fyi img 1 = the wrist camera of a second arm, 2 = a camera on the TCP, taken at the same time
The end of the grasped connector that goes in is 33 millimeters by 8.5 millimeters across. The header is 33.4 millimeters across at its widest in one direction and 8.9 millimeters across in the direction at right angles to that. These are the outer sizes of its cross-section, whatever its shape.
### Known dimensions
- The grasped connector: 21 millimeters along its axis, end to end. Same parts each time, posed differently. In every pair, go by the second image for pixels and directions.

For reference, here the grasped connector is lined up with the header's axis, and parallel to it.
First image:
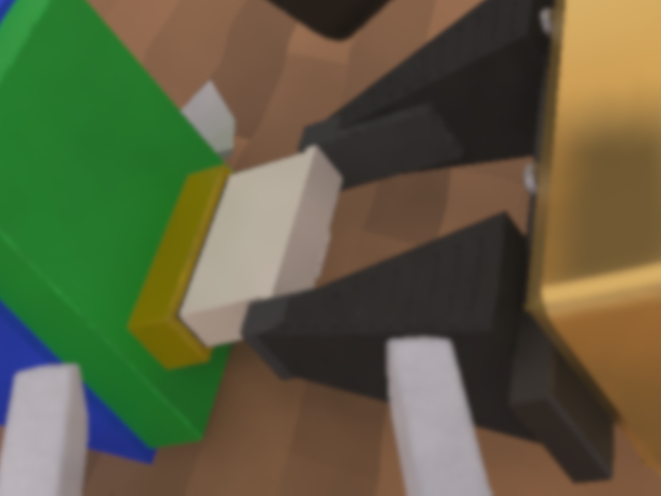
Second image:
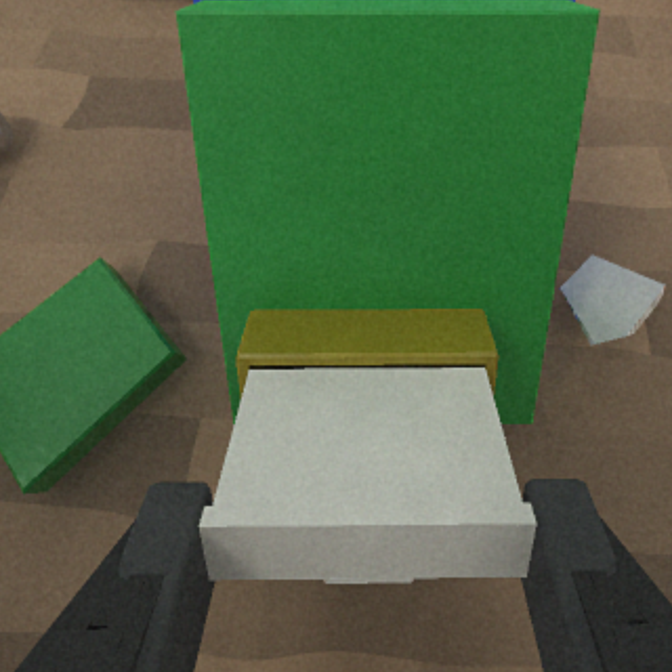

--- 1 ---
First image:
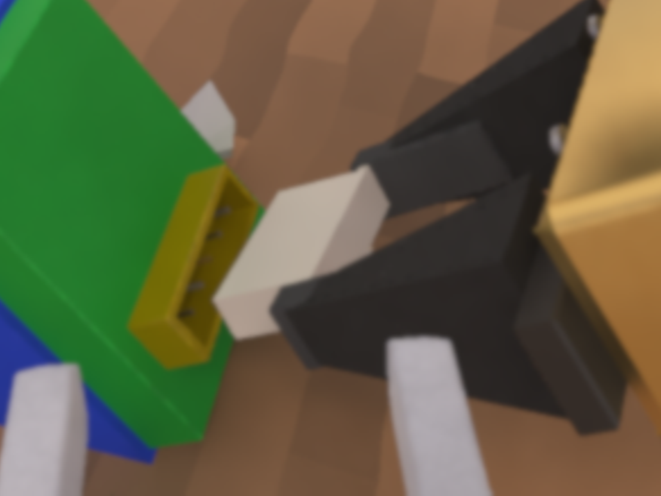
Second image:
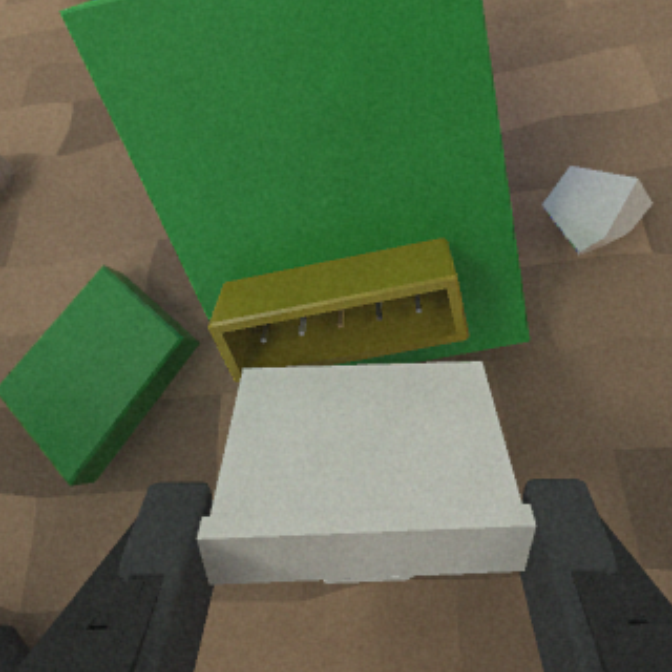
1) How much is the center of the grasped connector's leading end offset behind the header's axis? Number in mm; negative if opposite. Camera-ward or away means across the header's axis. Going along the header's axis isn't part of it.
+4.7
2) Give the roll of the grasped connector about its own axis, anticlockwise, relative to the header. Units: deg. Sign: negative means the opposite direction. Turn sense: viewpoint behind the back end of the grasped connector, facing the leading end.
-13
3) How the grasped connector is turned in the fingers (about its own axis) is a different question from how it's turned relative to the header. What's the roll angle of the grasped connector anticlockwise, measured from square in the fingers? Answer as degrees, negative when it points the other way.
0
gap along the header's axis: 4.7 mm

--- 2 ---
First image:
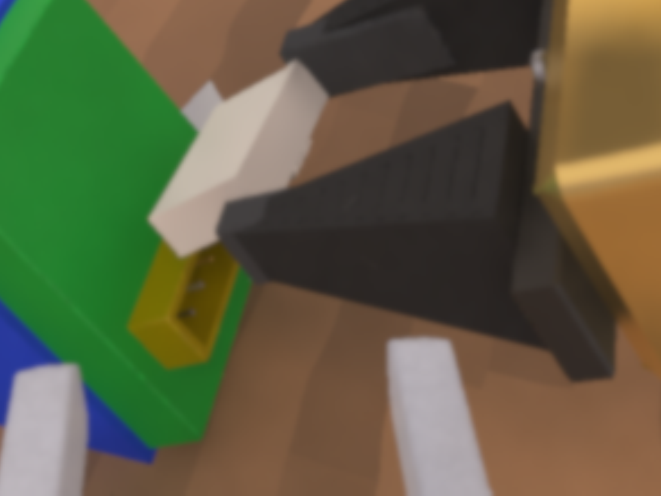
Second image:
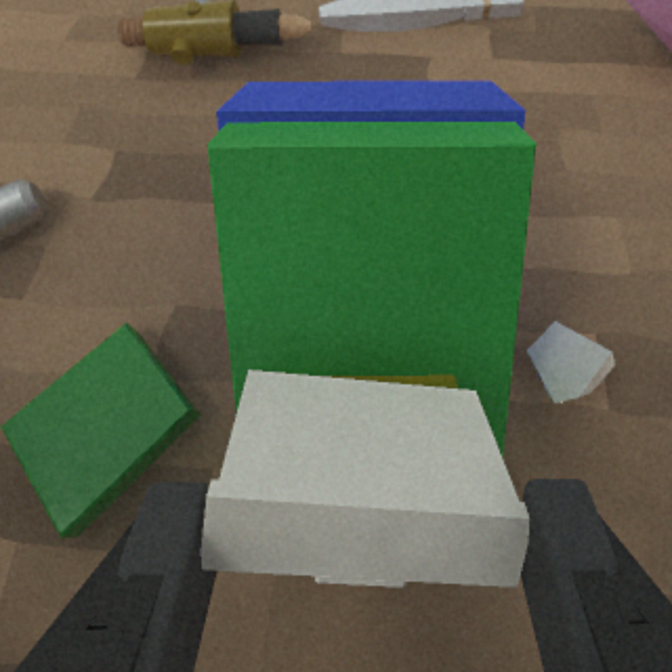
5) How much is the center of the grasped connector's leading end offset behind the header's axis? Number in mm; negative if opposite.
-17.9
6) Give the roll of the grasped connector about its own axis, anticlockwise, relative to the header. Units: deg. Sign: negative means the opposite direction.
-9
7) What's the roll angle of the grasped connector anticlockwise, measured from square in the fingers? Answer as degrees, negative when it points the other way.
-9
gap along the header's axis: 8.7 mm

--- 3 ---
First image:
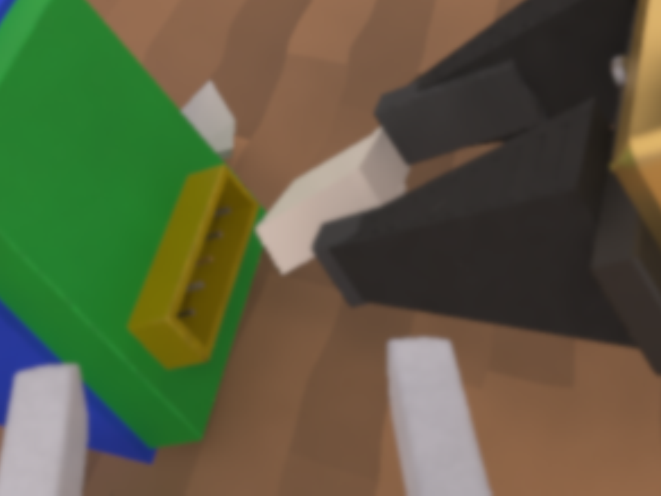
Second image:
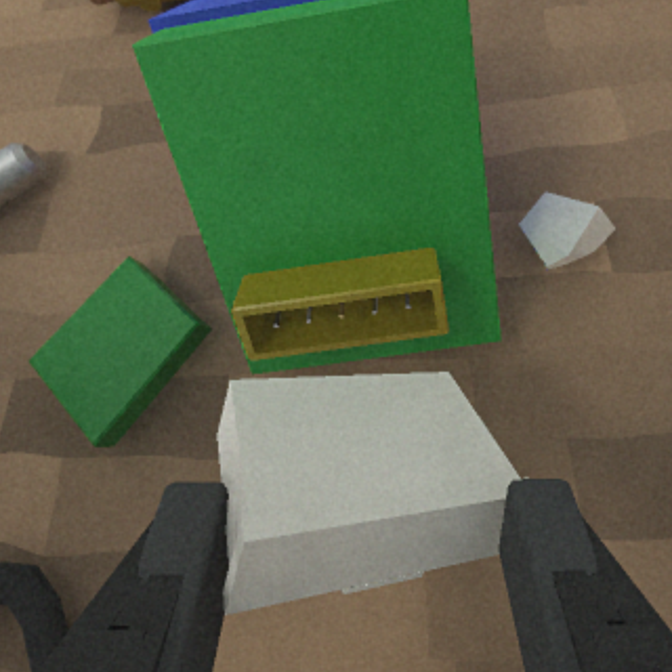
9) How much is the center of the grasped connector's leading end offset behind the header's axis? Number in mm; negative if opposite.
-2.3
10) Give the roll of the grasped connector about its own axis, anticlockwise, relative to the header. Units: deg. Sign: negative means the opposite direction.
-27
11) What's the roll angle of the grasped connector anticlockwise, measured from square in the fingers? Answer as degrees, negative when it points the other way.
-16
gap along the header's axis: 17.1 mm

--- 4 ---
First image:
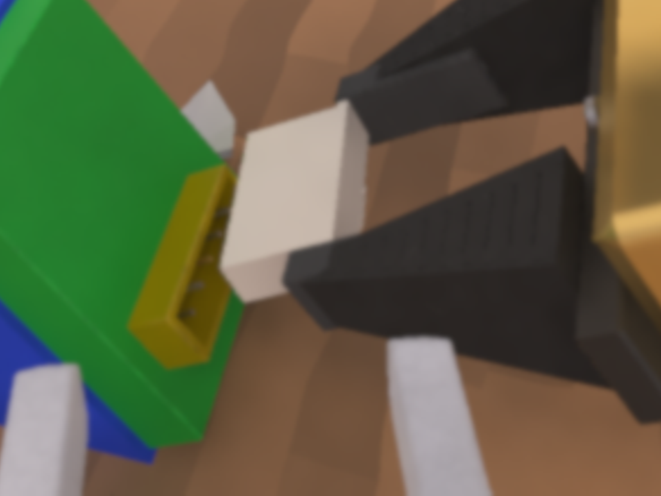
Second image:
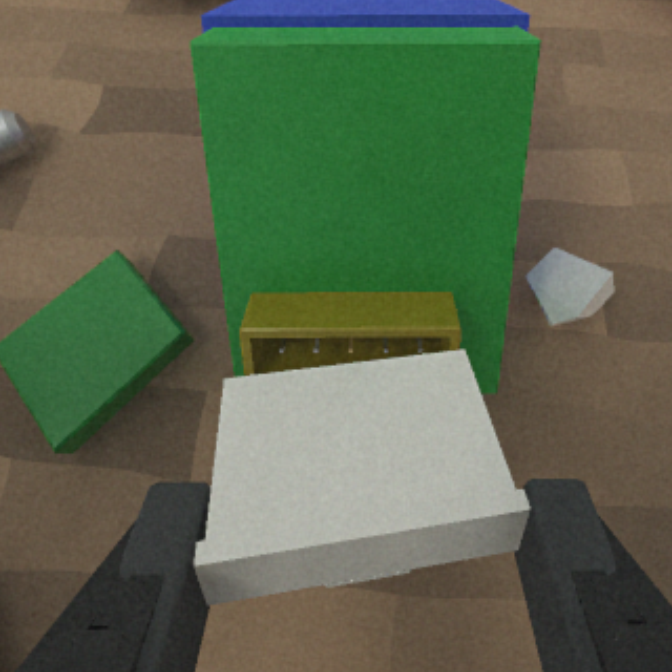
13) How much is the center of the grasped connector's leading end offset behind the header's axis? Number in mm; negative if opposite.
-8.0
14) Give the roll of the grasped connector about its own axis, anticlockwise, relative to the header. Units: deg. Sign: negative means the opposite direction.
0
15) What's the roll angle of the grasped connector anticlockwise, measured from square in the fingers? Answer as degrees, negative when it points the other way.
-1
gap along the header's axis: 12.2 mm
